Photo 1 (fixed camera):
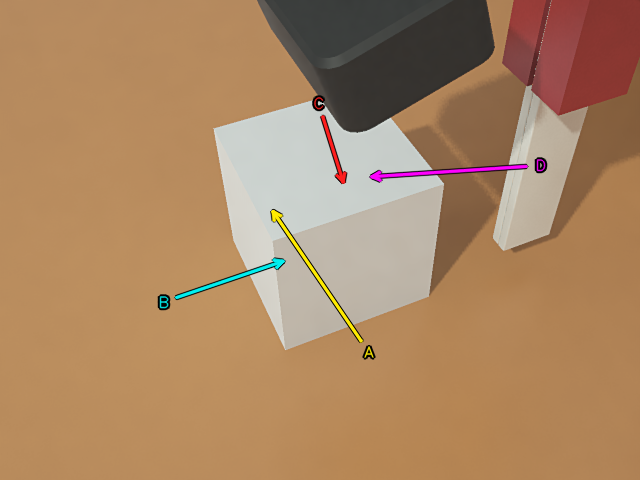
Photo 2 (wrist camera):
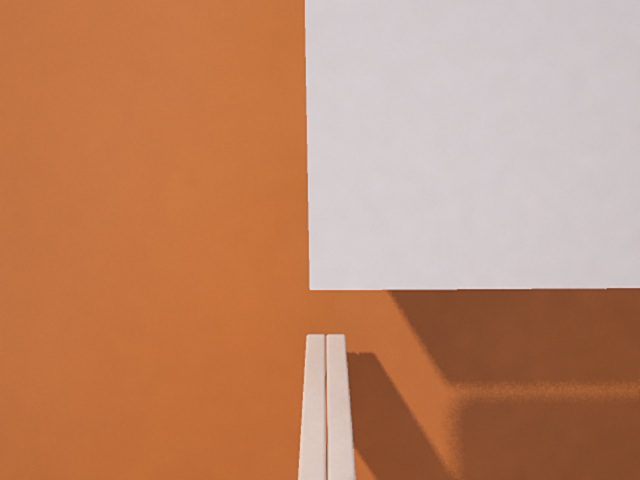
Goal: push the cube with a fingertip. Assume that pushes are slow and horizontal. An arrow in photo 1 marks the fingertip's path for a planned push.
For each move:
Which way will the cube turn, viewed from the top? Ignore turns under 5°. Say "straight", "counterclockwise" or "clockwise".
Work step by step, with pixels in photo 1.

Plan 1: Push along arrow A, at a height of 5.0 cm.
Center of mass: (325, 215)
Path: (361, 340) to (273, 211)
Looking along the push, its line passes 2.3 cm left of the center of mass.
Pushing on the left turns it clockwise.
Answer: clockwise
